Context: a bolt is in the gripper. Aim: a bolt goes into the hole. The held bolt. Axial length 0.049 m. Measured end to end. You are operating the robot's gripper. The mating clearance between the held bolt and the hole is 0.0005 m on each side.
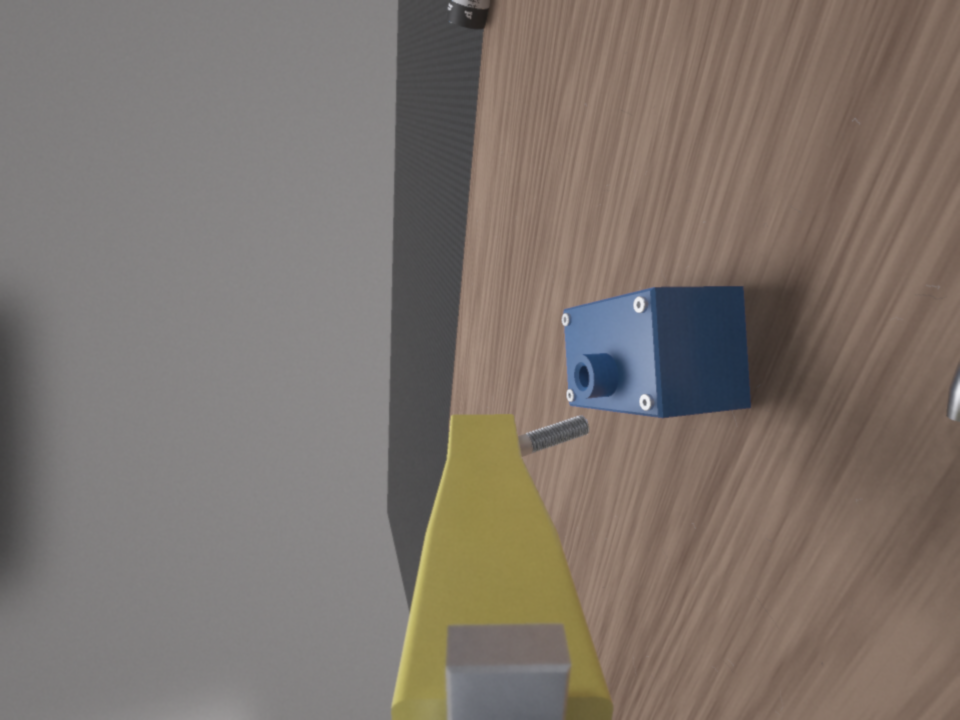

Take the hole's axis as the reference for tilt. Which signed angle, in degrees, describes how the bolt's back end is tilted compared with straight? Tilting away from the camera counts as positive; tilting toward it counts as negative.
+3°

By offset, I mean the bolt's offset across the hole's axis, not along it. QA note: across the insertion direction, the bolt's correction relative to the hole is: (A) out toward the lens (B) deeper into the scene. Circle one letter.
B

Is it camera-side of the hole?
Yes.

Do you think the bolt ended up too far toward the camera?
Yes

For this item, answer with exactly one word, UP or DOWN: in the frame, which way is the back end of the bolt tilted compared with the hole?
DOWN

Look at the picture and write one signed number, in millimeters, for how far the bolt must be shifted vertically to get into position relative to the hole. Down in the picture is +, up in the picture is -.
-18.8 mm
